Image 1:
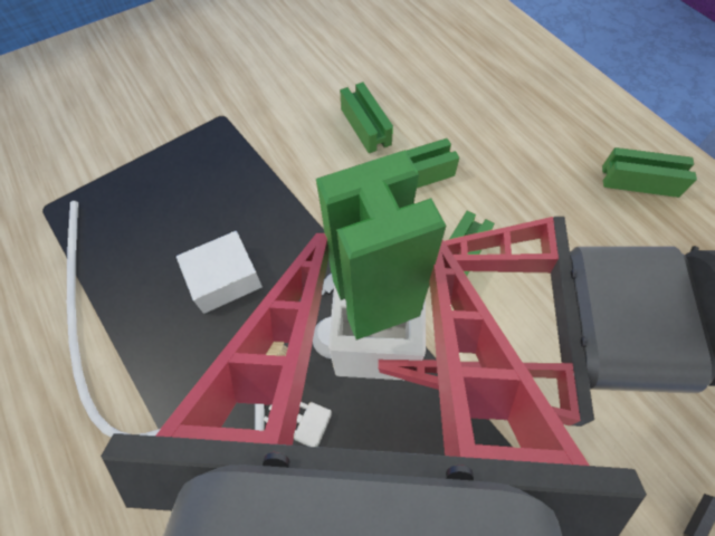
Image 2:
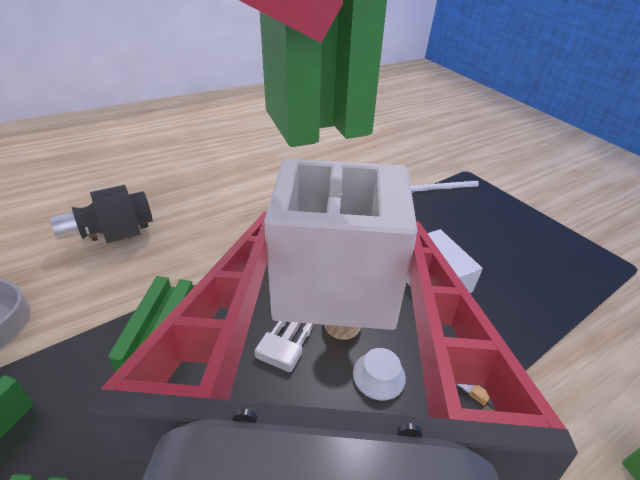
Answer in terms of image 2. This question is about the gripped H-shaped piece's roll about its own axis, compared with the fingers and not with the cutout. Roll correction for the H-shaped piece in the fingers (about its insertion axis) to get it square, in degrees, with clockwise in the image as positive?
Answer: 24.6°
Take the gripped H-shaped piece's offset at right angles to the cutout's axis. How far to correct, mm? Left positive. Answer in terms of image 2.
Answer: -8 mm
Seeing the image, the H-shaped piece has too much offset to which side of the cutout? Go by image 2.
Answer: The left
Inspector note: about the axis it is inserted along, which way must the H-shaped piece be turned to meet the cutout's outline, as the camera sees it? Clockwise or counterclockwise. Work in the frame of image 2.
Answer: clockwise
